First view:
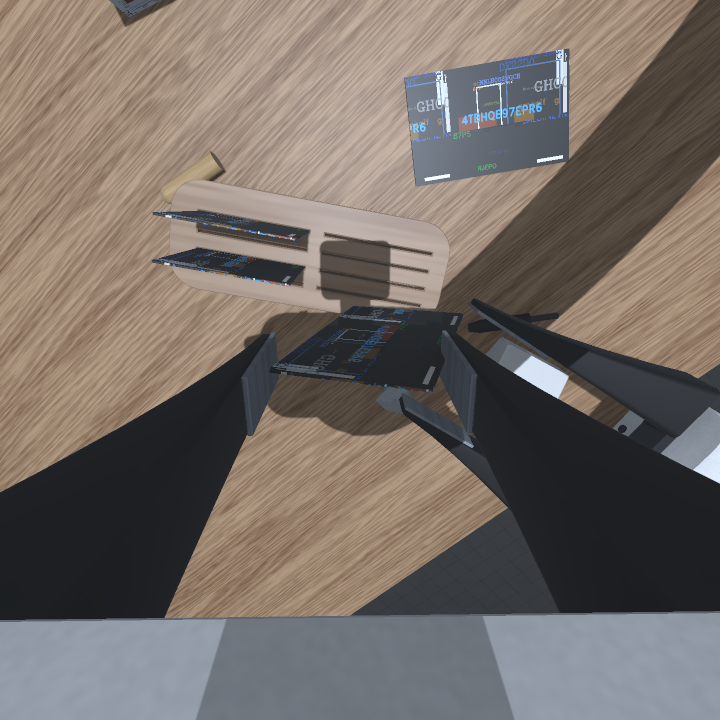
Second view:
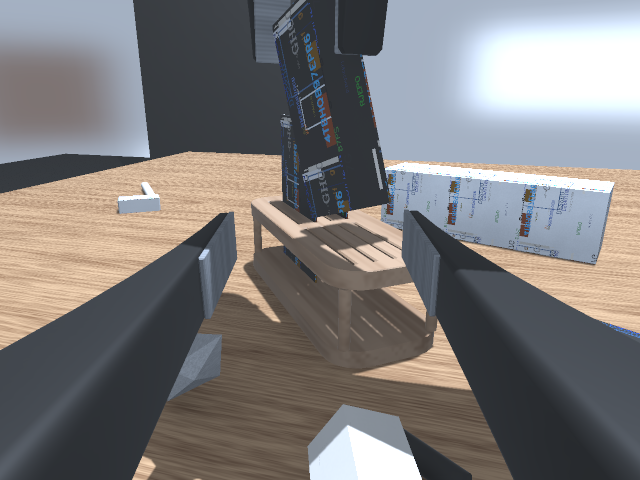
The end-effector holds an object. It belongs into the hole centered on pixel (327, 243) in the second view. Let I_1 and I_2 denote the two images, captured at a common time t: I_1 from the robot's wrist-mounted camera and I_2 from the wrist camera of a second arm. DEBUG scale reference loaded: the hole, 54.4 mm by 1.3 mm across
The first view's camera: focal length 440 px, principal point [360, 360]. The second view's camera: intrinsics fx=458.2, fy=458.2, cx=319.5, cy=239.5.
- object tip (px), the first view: [406, 310]
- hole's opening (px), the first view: [369, 297]
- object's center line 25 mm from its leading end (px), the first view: [393, 325]
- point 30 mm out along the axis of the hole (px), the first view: [370, 310]
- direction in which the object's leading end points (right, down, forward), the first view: [0.31, -0.35, 0.88]
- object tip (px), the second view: [346, 211]
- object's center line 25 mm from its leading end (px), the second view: [334, 149]
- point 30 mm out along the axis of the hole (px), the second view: [327, 176]
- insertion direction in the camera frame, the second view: [0.00, 0.95, 0.31]
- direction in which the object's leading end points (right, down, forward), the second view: [0.20, 0.98, 0.06]
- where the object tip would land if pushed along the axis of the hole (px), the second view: [345, 256]
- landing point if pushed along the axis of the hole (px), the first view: [402, 302]

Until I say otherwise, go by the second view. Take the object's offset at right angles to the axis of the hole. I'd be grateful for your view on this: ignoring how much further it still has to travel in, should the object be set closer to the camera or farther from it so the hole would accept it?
farther

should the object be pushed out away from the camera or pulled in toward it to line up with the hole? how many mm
pushed out away from the camera, 15.9 mm

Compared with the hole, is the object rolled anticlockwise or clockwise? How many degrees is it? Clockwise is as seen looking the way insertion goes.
11 deg anticlockwise

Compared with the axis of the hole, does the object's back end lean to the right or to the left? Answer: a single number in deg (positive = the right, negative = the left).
-12

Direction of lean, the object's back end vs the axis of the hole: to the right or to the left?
left

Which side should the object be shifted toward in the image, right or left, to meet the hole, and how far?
Left, 7.9 mm

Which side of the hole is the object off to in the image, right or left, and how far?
Right, 7.9 mm

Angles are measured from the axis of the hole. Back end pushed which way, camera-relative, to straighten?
Toward the camera.

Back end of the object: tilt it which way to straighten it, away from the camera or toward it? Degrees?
Toward the camera, 14°

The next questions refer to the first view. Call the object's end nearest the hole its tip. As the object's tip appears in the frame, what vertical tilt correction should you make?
Tip tilted down

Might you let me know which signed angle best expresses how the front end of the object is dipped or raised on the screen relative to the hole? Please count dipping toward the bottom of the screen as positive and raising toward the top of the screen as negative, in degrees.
-2°

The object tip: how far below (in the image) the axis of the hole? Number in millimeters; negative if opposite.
2.7

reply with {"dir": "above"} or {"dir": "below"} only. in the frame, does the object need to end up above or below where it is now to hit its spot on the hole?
{"dir": "above"}

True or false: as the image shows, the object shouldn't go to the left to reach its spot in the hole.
False

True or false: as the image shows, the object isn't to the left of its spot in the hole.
True
